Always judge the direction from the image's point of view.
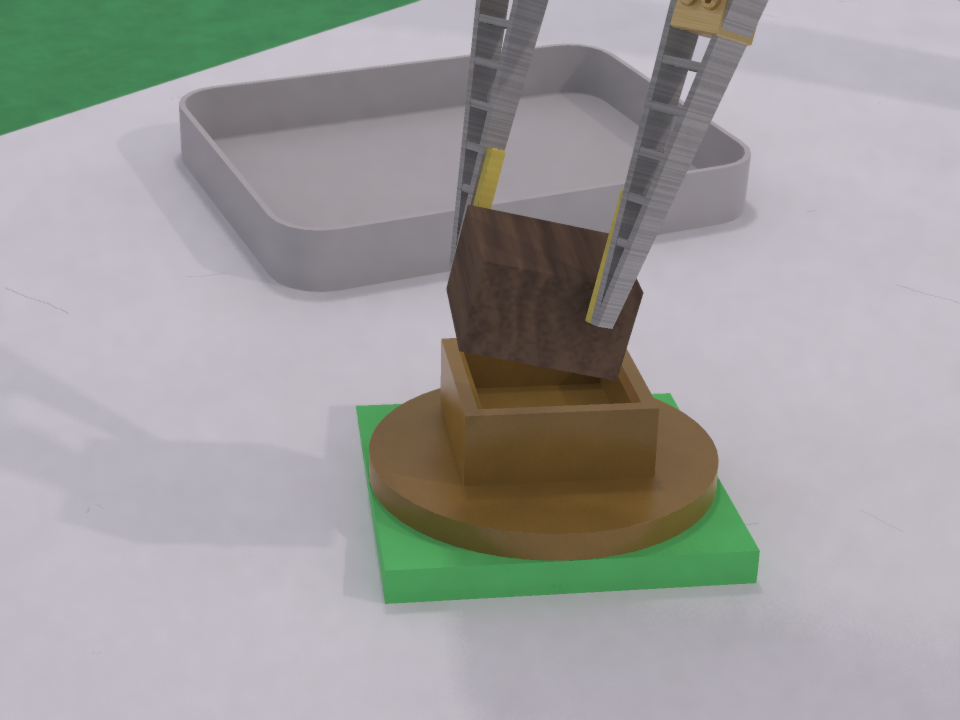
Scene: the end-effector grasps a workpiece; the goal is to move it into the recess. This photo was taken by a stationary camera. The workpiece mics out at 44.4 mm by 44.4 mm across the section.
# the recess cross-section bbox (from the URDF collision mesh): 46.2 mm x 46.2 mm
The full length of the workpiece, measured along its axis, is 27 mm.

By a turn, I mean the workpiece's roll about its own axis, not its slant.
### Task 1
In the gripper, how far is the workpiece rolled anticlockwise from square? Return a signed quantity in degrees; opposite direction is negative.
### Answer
-30
